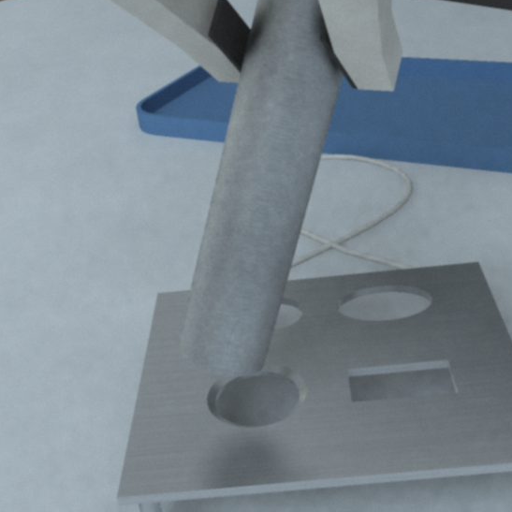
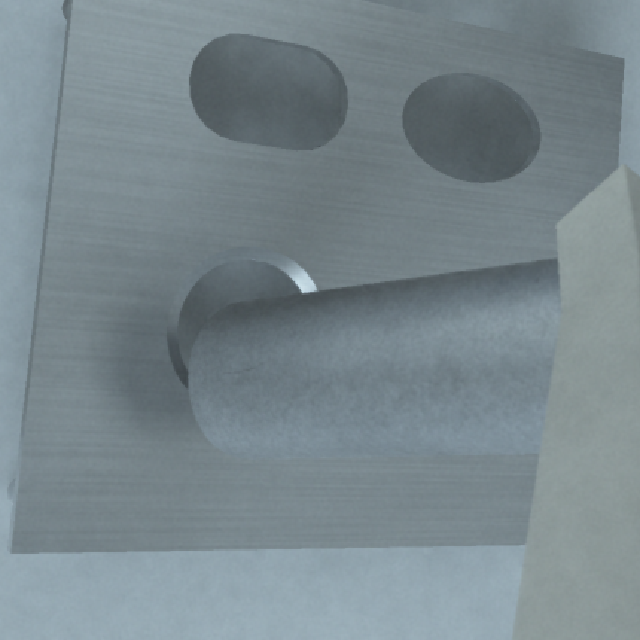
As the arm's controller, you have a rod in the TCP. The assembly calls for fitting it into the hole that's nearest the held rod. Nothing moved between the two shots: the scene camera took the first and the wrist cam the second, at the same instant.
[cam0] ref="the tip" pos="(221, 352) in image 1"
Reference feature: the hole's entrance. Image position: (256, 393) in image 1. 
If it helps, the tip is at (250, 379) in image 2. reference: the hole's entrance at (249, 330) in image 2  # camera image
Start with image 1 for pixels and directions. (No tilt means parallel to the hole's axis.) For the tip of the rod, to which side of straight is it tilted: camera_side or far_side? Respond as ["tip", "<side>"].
["tip", "camera_side"]
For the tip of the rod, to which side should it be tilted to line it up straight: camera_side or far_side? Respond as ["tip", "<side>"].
["tip", "far_side"]
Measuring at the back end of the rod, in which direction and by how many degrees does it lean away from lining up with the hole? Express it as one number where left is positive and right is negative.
-20.8°
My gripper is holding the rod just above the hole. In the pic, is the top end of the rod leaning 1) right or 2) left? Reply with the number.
1
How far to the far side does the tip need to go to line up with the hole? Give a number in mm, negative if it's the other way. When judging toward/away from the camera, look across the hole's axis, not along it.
5.8
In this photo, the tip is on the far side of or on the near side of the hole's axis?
near side
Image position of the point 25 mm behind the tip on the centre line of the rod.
(244, 260)
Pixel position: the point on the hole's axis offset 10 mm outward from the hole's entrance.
(252, 362)
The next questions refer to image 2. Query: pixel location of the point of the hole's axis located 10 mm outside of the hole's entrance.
(273, 332)
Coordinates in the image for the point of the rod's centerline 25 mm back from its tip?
(383, 369)
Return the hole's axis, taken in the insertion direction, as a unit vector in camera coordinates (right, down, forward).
[-0.50, 0.06, 0.86]
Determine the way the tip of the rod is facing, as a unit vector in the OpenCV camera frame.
[-0.77, 0.15, 0.62]
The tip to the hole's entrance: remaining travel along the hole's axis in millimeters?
18.7 mm
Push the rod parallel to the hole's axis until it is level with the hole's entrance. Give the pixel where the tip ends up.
(205, 371)
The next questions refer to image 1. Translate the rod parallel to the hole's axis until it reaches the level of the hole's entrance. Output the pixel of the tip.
(231, 412)
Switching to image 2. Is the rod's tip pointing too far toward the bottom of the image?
Yes
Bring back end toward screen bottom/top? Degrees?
Toward screen bottom, 8.5°
